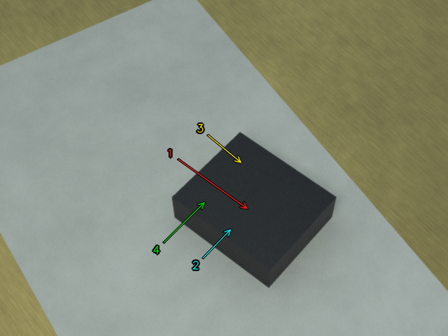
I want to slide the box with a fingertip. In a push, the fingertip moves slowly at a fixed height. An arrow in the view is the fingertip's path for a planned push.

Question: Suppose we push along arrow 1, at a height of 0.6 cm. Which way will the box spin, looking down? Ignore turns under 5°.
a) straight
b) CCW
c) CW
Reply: a
